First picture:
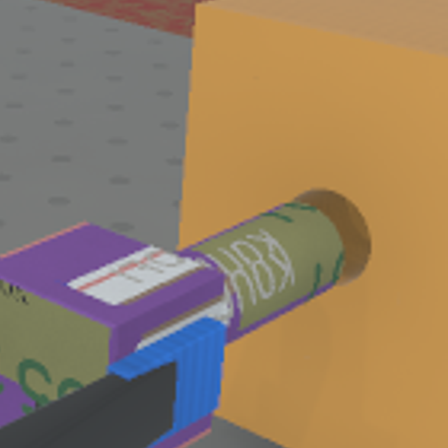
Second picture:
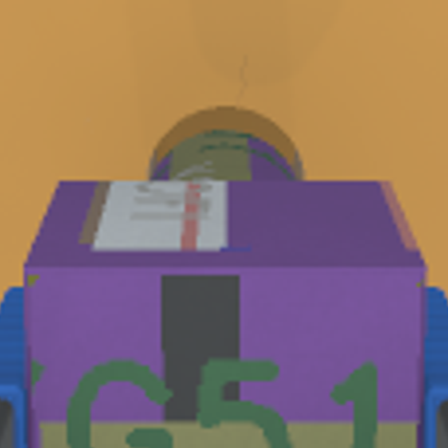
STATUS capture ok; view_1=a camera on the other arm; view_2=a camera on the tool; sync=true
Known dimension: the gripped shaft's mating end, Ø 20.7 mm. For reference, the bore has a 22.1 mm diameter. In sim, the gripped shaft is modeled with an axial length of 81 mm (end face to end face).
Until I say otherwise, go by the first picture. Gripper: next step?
It's lined up and straight, so slide it straight in.
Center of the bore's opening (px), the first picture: (325, 237)
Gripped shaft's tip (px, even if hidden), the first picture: (306, 246)
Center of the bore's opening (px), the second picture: (225, 184)
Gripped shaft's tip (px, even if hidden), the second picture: (223, 201)
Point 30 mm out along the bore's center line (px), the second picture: (226, 246)
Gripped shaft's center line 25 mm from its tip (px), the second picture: (223, 256)
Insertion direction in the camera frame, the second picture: [0.03, -0.22, 0.97]
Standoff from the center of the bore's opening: 7.7 mm
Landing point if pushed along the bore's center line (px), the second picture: (223, 187)
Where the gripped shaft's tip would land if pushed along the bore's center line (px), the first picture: (326, 236)
